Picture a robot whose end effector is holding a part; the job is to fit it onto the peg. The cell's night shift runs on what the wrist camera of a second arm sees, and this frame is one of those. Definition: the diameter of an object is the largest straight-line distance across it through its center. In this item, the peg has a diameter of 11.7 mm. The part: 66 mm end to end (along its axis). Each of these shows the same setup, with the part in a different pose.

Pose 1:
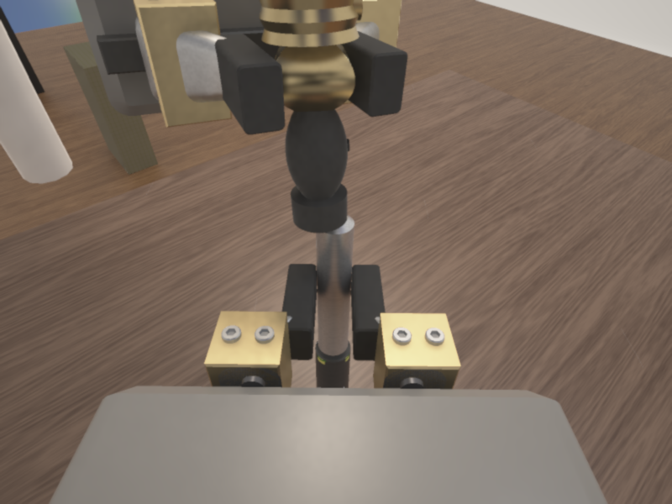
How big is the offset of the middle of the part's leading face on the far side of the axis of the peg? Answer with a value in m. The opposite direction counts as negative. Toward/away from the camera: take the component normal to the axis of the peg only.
-0.0018
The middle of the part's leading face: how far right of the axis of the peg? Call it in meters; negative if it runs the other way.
-0.0043
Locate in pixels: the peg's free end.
(335, 217)
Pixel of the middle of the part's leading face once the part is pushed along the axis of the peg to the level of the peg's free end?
(320, 220)
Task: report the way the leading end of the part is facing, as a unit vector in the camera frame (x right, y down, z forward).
[0.02, 0.79, 0.61]

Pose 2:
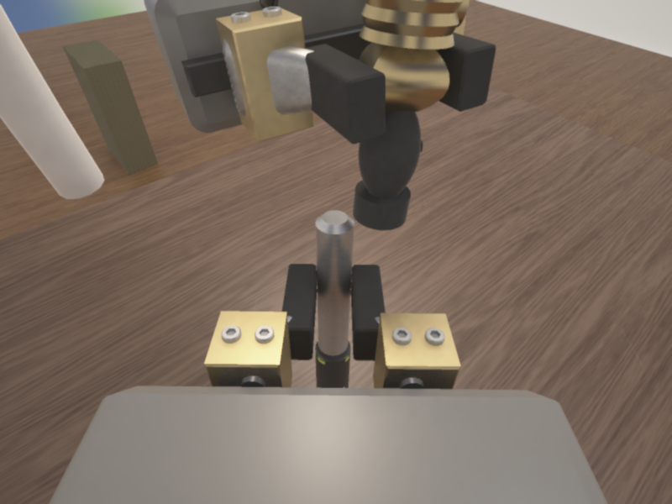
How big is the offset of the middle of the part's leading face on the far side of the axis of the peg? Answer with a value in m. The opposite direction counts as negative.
0.0013
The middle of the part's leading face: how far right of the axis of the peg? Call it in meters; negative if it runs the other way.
0.0131
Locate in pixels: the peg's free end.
(335, 217)
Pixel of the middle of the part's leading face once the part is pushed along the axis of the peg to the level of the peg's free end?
(379, 217)
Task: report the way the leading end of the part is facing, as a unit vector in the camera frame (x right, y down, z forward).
[-0.07, 0.79, 0.60]

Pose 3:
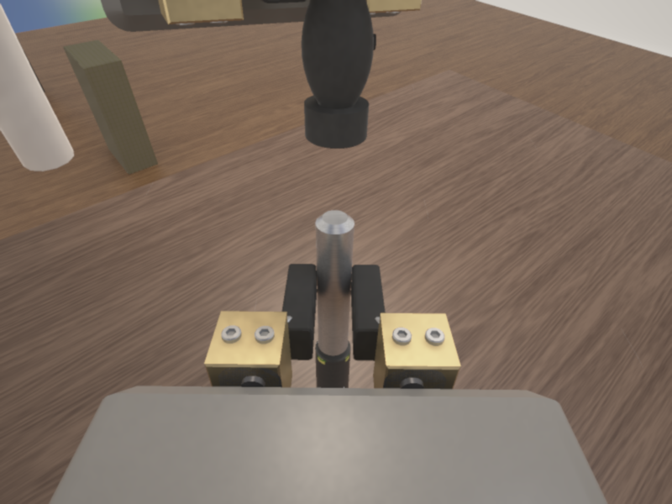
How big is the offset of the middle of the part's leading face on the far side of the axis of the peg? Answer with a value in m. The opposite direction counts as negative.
0.0001
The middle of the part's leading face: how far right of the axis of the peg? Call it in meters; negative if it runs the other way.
-0.0001
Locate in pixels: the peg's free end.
(335, 217)
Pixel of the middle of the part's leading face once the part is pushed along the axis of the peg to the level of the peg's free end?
(334, 217)
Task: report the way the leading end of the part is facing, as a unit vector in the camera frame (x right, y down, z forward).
[-0.02, 0.78, 0.62]

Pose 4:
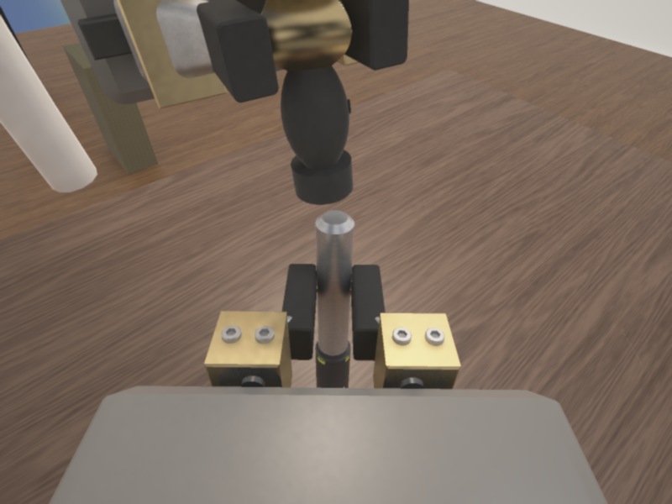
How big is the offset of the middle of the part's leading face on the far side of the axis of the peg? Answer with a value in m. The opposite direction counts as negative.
-0.0028
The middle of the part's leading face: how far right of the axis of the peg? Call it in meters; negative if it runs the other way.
-0.0031
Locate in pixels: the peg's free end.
(335, 217)
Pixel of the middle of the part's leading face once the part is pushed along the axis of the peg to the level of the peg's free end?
(324, 222)
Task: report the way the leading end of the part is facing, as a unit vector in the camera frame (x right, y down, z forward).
[0.08, 0.75, 0.66]
